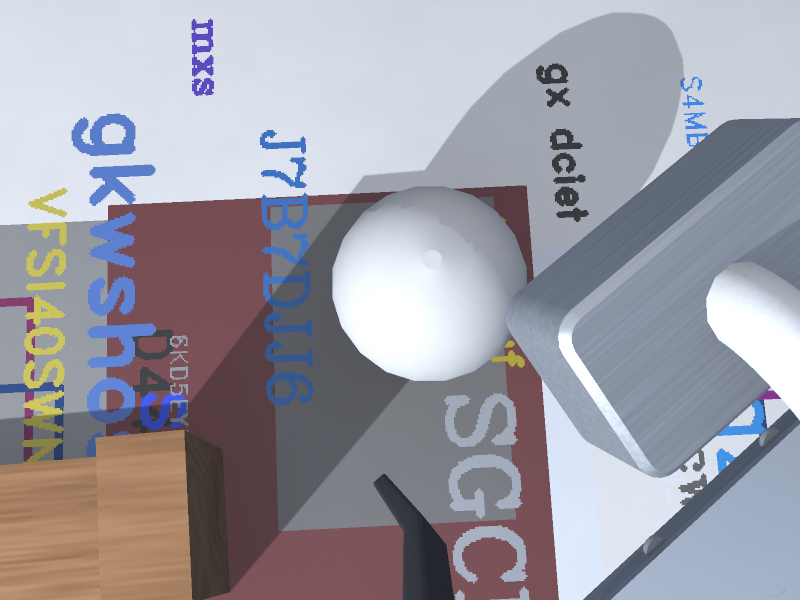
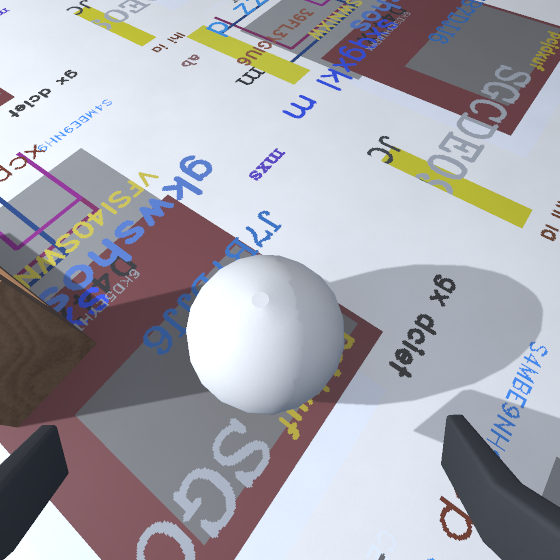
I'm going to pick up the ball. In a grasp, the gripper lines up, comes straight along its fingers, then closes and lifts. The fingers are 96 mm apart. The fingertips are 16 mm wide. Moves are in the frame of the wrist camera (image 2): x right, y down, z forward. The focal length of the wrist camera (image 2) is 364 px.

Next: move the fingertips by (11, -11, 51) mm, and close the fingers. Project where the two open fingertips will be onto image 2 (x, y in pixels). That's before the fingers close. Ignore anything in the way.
(167, 361) and (412, 354)

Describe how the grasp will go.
It's held firmly, and lifts cleanly.

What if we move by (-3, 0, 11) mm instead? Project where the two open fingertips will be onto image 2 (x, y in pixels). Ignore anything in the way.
(76, 431) and (414, 423)

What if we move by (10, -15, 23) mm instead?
(136, 370) and (441, 362)

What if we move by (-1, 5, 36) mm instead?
(121, 417) and (394, 410)

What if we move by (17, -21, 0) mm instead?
(129, 368) and (511, 357)
